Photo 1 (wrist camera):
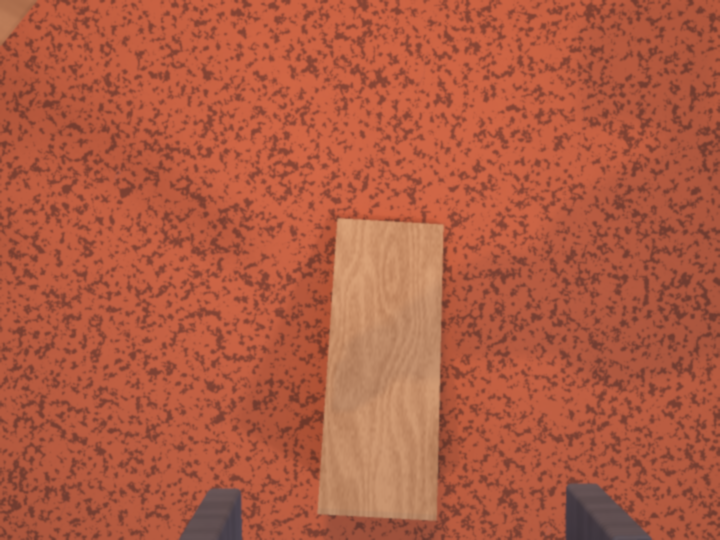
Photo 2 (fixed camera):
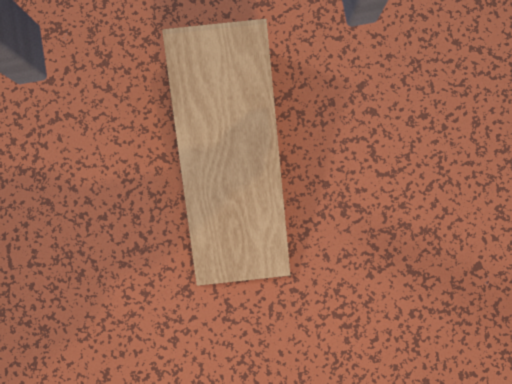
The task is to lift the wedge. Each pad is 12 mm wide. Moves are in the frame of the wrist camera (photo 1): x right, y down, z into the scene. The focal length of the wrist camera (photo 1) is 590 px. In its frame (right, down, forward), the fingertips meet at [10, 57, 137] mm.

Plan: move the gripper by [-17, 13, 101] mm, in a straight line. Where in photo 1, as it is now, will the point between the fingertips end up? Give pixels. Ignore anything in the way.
[343, 444]

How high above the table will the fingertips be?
-13 mm

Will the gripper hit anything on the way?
Yes
